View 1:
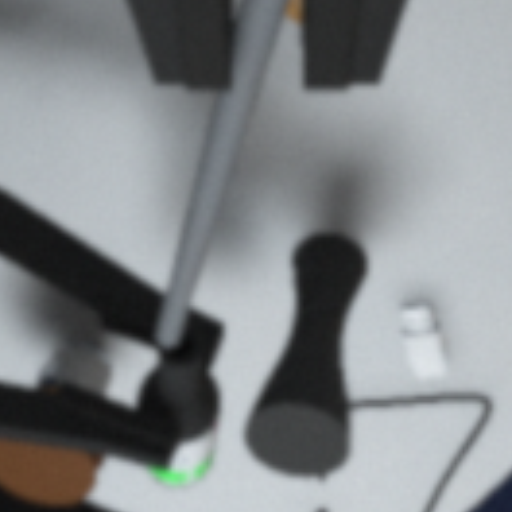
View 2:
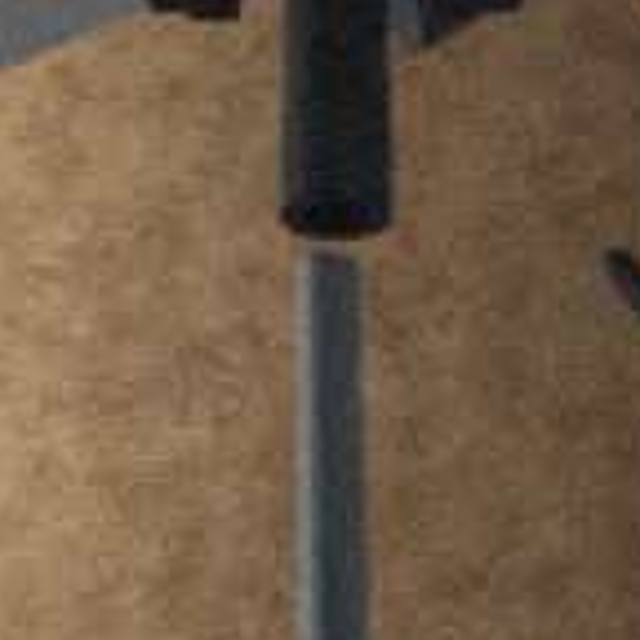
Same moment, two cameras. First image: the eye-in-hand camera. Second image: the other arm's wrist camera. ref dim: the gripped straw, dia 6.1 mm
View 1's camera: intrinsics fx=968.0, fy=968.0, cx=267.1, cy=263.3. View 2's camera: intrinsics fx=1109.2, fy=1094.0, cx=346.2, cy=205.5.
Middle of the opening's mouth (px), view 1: [179, 345]
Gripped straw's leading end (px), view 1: [167, 335]
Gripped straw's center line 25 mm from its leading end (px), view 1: [178, 298]
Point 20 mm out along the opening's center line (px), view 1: [179, 315]
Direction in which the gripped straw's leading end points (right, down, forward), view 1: [-0.19, 0.40, 0.90]
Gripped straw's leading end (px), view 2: [328, 261]
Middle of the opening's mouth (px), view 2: [336, 217]
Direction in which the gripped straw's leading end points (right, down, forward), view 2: [-0.02, -0.94, 0.35]
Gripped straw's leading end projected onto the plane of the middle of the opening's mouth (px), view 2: [328, 205]
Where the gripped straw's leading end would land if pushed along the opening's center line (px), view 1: [168, 343]
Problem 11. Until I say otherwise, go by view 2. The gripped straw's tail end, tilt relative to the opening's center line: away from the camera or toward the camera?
Away
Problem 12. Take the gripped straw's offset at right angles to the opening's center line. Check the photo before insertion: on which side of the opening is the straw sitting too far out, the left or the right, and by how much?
The left, 0.8 mm
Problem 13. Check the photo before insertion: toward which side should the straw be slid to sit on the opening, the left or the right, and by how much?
The right, 0.8 mm
